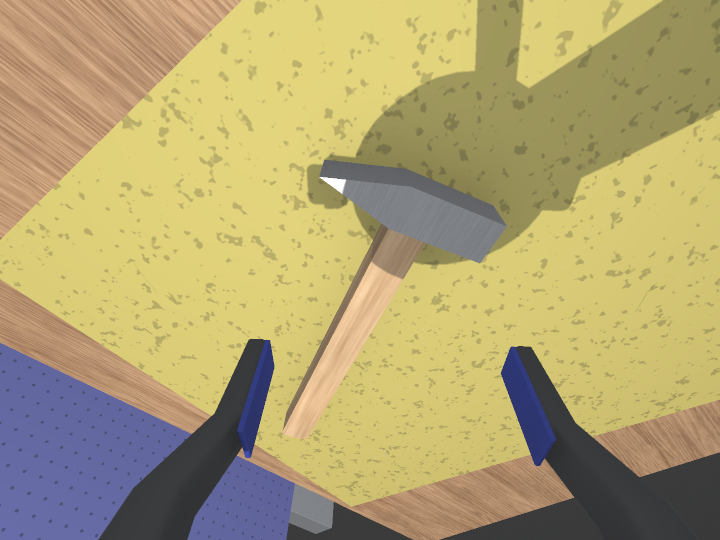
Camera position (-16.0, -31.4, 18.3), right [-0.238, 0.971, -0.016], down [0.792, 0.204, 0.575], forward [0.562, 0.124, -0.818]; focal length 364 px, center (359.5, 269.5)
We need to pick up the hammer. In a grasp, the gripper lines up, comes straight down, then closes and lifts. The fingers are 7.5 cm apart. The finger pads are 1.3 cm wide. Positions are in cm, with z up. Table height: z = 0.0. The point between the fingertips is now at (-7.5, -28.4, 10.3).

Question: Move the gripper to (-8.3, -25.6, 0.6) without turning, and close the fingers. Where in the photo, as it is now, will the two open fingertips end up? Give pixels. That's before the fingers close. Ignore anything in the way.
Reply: (365, 214) and (505, 218)

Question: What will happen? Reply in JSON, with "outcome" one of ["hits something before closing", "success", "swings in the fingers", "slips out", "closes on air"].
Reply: {"outcome": "success"}

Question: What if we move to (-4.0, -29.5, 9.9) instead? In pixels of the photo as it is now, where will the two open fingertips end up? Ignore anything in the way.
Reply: (238, 401) and (434, 406)

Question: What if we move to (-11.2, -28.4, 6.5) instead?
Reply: (306, 199) and (522, 204)
